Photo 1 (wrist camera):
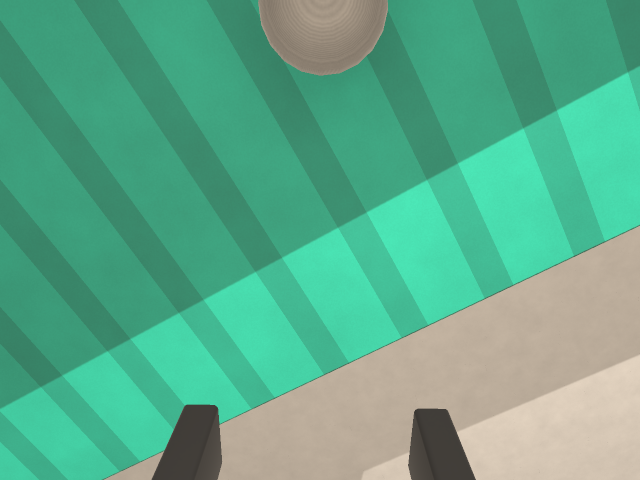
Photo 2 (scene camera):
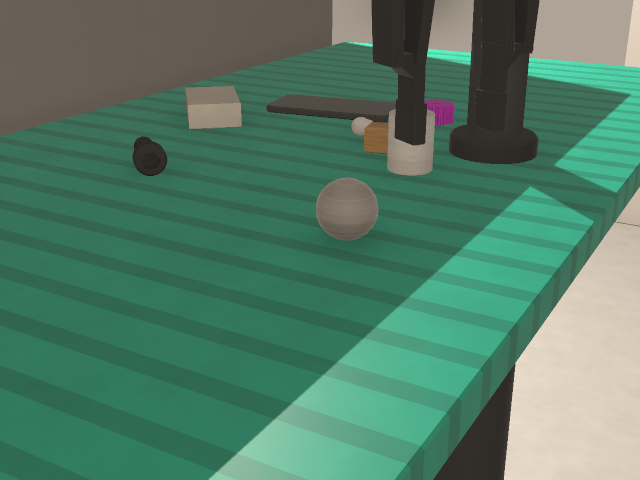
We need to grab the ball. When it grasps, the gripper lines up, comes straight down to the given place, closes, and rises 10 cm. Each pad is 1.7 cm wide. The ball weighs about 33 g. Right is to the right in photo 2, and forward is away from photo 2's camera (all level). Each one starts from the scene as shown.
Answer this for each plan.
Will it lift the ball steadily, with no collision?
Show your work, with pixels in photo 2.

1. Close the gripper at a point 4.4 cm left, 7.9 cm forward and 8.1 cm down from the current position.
Open fingertips: (337, 220) and (396, 208)
Their height above the table: 2.8 cm
Way in: clear.
The fingers overlap it by 1.0 cm from their tips.
They only catch its edge, so the first finger pushes it aside.
Answer: No

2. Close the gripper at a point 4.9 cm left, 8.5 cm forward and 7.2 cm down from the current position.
Open fingertips: (331, 206) and (390, 194)
Their height above the table: 3.7 cm
Way in: clear.
The fingers overlap it by 0.7 cm from their tips.
They meet a corner or a slope.
That's too steep for friction to hold.
Answer: No
